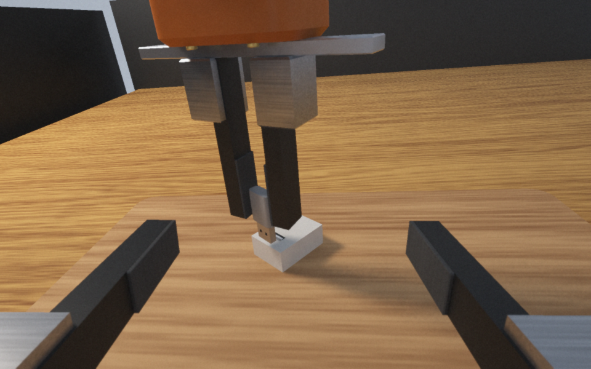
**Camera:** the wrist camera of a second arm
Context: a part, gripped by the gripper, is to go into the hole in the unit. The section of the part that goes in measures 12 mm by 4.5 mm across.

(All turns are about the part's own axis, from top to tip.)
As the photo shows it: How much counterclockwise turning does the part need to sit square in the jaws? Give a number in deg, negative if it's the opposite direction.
+18

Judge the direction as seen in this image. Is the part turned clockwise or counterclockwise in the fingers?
Clockwise

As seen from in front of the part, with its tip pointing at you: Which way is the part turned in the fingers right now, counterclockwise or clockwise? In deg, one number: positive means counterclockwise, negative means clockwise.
+18
